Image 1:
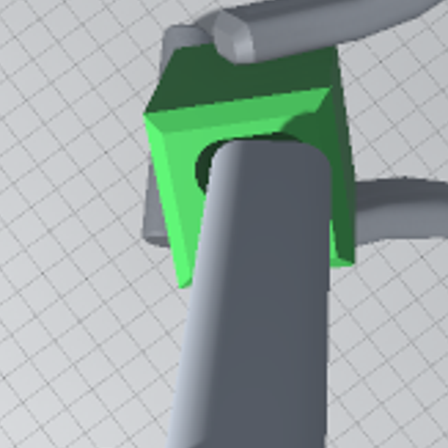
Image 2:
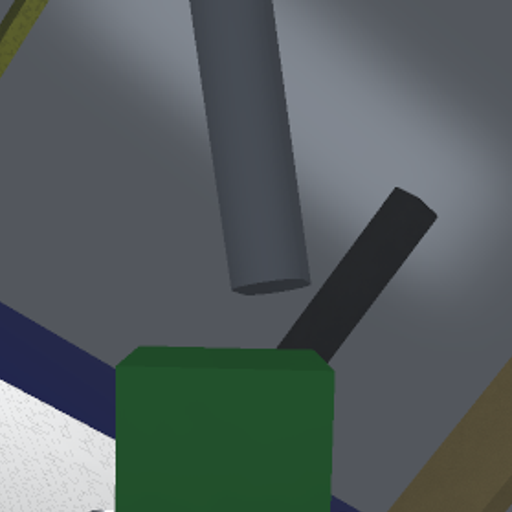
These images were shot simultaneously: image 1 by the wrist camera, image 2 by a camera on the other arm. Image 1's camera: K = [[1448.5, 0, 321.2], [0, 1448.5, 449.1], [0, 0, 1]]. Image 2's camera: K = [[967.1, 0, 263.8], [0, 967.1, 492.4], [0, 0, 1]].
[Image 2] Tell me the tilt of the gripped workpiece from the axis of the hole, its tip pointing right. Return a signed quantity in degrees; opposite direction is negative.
10
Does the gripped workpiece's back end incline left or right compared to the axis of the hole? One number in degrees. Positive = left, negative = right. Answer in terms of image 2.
10
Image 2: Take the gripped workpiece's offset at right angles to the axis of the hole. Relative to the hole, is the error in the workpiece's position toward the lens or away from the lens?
Toward the lens
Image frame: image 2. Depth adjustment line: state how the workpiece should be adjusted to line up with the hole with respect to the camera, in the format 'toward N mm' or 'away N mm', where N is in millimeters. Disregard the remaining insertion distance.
away 2.9 mm
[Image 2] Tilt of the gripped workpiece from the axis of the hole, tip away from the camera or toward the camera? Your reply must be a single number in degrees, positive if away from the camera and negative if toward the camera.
-1
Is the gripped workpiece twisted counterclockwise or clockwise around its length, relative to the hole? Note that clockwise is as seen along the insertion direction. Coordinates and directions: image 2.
Clockwise
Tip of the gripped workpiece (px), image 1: [271, 171]
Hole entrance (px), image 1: [253, 168]
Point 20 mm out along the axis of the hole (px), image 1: [242, 219]
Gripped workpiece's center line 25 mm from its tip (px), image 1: [261, 275]
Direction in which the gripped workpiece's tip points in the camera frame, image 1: [0.01, -0.61, 0.79]
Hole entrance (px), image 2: [258, 350]
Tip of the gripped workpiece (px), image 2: [272, 287]
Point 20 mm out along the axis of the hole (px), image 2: [262, 180]
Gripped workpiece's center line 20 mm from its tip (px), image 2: [247, 113]
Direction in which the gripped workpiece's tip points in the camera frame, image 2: [0.14, 0.98, 0.11]
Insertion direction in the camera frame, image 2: [-0.02, 0.99, 0.13]
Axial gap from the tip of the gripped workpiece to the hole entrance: 0.0073 m
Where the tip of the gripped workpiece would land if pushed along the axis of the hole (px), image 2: [270, 349]
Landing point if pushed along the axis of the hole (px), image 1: [273, 154]
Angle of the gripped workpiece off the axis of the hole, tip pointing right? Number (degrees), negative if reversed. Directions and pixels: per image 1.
-2
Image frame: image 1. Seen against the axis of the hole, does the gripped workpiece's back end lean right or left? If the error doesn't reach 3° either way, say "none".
none
